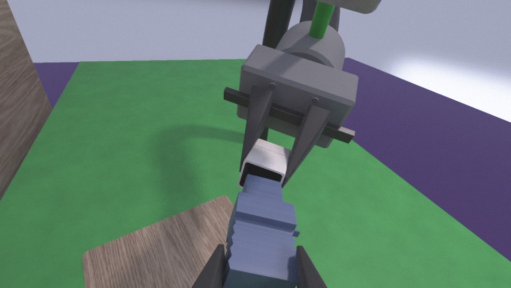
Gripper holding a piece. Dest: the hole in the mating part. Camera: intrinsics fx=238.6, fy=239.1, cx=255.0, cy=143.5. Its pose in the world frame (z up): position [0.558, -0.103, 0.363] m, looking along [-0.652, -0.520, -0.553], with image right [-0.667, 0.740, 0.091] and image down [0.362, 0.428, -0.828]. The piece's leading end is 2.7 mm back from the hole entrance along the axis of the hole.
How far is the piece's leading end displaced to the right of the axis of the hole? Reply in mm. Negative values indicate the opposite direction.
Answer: 2.0

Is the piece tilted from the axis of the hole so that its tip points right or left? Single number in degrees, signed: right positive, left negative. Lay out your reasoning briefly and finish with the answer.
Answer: Tip at [260, 187]
50 mm back along its center line: [260, 257]
If it were straight, that would be at [237, 247]
The difference has a component of 25.3 px right
At about 2.23 px/mm, that's 25.3 / 2.23 = 11.3 mm
Its back end leans asin(11.3 / 50) = 13° that way, so its tip points left
Answer: -13

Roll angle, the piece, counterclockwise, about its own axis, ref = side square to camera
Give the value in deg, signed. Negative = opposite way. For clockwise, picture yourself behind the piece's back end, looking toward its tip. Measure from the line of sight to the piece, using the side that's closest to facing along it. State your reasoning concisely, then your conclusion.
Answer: Across its tip, its midline runs from [245, 183] to [276, 191]
Square to the camera, that would run from [244, 187] to [277, 187]
So it's rolled about 16° clockwise
Answer: -16

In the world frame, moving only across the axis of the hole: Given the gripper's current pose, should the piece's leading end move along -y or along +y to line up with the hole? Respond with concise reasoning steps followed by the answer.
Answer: Move right ≈ -2.0 mm, along [-0.43, 0.89, -0.18]
Move to the far side ≈ -2.8 mm, along [0.22, -0.09, -0.97]
y: -2.0 × 0.89 + -2.8 × -0.09 = -1.5 mm
Answer: -y

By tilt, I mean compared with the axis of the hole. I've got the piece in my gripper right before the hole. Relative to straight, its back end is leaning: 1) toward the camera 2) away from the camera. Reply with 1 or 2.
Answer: 2

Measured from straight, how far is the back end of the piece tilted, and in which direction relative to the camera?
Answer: 2°, away from the camera

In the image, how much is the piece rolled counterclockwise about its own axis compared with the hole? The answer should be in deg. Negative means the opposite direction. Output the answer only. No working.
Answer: -1

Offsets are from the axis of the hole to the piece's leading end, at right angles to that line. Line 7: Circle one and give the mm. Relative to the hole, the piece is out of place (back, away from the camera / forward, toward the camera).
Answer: Back, away from the camera, 2.8 mm

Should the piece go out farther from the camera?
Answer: No

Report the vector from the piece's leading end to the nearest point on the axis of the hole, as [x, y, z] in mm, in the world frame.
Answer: [0.2, -1.5, 3.1]

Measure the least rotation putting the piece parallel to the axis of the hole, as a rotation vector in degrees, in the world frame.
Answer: [4, -3, -12]

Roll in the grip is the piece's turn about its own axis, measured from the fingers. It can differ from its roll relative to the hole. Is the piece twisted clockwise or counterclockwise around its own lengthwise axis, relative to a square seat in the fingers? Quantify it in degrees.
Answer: 16 deg clockwise
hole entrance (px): [260, 180]
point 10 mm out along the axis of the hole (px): [256, 188]
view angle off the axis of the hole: 34 deg
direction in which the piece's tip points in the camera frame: [0.02, -0.48, 0.88]
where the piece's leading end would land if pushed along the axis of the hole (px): [261, 184]
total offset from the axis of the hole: 3.5 mm
